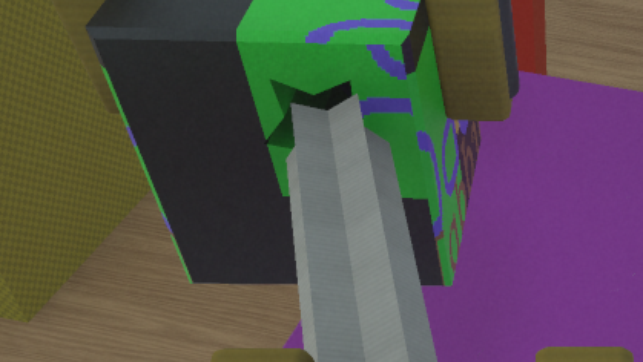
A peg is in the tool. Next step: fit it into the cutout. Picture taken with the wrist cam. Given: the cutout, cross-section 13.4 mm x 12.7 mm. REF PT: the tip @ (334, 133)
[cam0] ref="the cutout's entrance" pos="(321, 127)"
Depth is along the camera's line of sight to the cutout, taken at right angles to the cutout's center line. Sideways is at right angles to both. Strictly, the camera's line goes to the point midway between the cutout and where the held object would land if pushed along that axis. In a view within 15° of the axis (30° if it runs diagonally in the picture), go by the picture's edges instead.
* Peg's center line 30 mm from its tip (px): (362, 316)
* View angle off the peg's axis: 30.8°
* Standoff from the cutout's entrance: 1.9 mm
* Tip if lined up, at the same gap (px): (318, 137)
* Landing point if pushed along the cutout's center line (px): (337, 123)
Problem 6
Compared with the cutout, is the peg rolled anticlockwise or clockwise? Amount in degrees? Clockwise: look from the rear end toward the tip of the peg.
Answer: Anticlockwise, 1.2°
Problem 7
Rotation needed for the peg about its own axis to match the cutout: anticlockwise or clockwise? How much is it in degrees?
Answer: Clockwise, 1.2°
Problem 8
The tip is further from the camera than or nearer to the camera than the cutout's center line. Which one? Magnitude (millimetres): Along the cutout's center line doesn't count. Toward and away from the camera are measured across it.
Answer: Nearer, 1.2 mm
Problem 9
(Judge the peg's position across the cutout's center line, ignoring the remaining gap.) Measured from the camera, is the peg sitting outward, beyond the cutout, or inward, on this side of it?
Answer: Inward
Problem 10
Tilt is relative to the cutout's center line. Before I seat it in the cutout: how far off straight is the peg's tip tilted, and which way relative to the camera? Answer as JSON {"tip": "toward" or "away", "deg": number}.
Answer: {"tip": "away", "deg": 8.6}
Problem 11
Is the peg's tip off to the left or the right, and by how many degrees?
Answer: The left, 14.0°
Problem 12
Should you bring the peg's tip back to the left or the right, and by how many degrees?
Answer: The right, 14.0°
